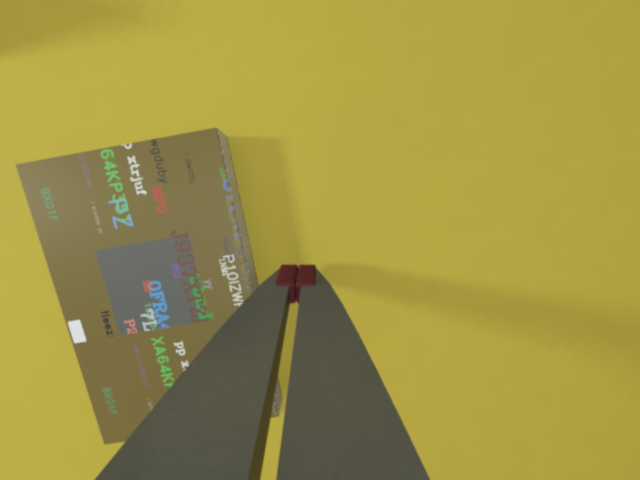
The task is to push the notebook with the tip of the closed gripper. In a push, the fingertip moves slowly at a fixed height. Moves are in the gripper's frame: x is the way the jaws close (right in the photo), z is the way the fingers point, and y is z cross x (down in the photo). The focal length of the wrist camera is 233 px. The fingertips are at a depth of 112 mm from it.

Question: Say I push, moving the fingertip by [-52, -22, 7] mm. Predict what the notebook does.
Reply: It slides, and turns counterclockwise by about 25° (seen from above).
